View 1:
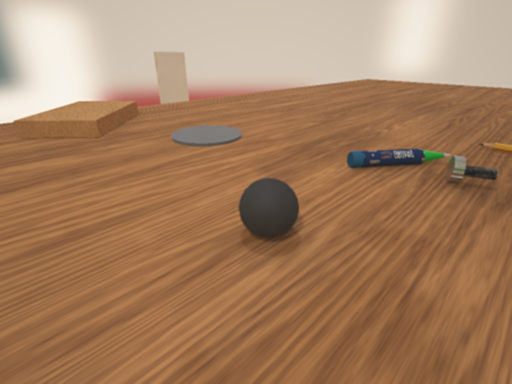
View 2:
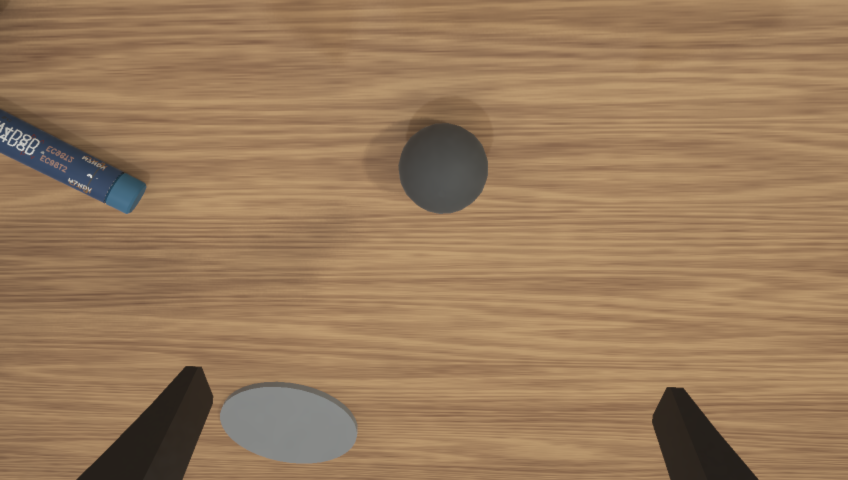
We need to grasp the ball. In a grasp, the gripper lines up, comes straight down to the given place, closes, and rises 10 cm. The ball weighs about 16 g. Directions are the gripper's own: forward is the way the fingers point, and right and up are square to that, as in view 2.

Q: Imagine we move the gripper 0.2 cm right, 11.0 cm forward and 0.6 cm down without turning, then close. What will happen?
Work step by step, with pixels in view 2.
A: Open fingertips: (314, 166) and (575, 175)
Their height above the table: 2.2 cm
Way in: clear.
The fingers overlap it by 1.5 cm from their tips.
Width at the pads: 3.5 cm
Once gripped, the pads press on it about 10° from head-on.
Weight: about 16 g
Center of mass: (443, 168), 0.1 cm horizontally from the middle of where it's gripped
The pads can hold that.
Answer: It's held firmly, and lifts cleanly.
